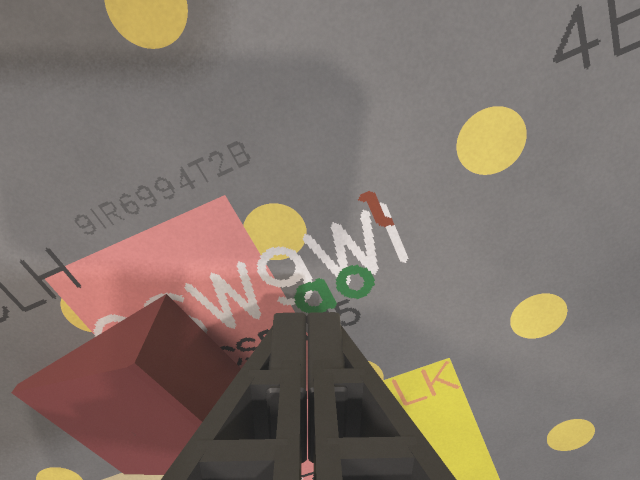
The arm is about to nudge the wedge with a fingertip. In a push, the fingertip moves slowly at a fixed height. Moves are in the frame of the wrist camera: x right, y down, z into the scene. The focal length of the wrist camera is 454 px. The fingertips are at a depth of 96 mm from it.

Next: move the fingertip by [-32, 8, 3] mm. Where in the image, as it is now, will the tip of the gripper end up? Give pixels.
[160, 378]

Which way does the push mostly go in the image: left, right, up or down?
left

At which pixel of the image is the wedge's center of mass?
[155, 403]

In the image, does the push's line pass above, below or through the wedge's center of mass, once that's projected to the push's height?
Above it

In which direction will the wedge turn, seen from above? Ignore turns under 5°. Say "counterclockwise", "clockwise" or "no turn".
counterclockwise

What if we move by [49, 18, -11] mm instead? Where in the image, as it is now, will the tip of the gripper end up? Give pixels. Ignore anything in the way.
[568, 459]

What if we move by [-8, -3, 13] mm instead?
[275, 321]
